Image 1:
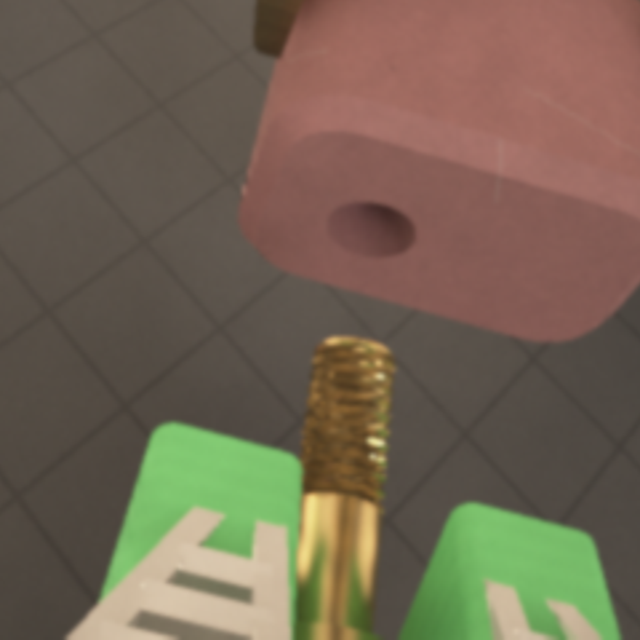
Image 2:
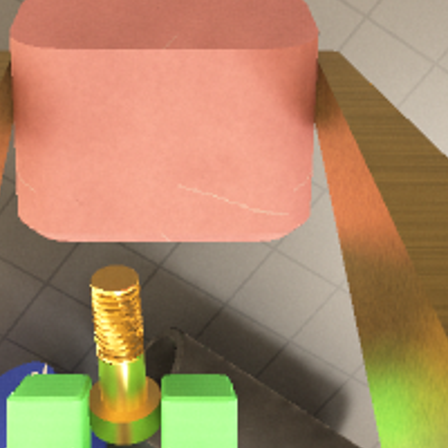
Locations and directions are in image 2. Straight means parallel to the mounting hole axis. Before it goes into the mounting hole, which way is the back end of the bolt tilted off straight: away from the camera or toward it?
The back end is tilted 5° away from the camera.
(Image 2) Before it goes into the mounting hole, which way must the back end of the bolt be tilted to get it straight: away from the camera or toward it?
The back end must be tilted 5° toward the camera.
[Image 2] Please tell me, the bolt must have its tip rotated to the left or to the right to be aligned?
To the right.
